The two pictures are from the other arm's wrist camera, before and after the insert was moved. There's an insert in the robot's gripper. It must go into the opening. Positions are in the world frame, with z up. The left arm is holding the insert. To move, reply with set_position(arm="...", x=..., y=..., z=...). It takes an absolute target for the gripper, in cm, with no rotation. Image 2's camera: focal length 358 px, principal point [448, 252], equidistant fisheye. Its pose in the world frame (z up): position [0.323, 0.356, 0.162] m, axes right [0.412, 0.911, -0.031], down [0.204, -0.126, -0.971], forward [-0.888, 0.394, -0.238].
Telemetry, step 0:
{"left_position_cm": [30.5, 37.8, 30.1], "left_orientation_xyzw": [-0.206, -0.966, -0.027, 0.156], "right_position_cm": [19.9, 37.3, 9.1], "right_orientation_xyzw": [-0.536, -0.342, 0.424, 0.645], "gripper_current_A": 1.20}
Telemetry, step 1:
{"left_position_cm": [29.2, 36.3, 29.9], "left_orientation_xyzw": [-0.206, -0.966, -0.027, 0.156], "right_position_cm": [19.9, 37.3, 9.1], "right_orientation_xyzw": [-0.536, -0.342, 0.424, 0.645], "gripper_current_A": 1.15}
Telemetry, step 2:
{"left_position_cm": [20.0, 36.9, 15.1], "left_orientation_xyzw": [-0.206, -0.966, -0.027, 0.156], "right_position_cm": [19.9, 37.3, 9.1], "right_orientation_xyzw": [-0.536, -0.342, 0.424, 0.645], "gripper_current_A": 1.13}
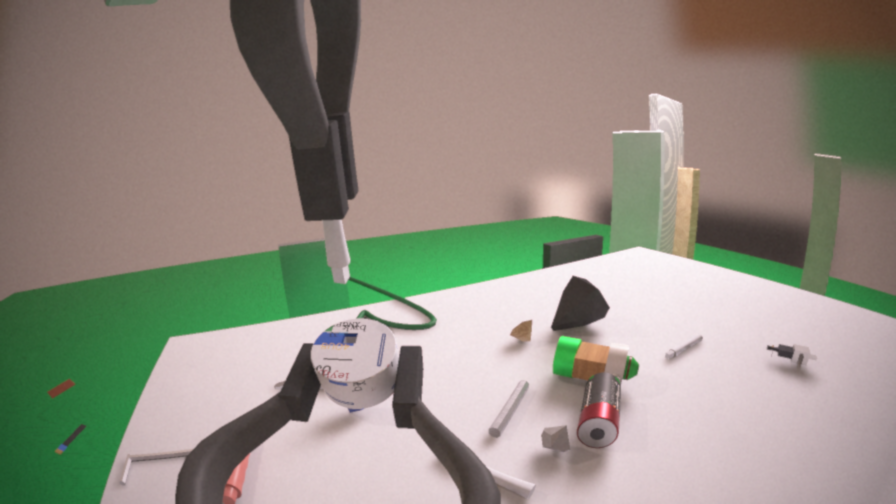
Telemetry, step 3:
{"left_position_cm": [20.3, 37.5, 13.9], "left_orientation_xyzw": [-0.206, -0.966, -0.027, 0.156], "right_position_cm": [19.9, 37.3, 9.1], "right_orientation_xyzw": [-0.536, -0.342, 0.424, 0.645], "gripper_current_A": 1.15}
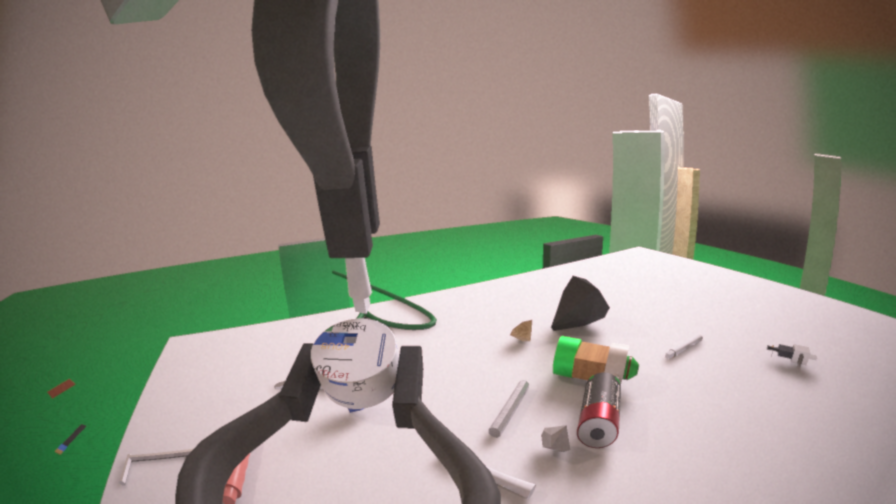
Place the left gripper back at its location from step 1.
set_position(arm="left", x=29.2, y=36.3, z=29.9)
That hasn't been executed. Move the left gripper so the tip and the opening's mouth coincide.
set_position(arm="left", x=21.6, y=36.7, z=13.4)
